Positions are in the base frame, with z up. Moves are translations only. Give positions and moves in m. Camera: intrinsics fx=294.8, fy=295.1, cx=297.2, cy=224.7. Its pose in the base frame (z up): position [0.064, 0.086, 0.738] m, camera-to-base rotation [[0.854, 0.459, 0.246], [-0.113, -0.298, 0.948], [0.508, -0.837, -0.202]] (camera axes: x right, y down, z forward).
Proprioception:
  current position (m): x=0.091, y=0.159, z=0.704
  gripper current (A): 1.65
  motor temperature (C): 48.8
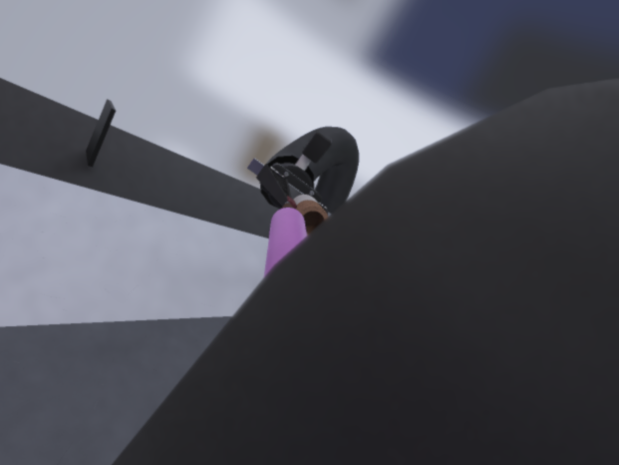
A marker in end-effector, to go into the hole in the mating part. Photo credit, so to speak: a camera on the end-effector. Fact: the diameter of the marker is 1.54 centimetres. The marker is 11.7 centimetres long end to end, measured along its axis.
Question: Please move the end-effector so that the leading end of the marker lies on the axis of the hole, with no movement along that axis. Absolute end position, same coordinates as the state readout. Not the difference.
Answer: x=0.114, y=0.158, z=0.698
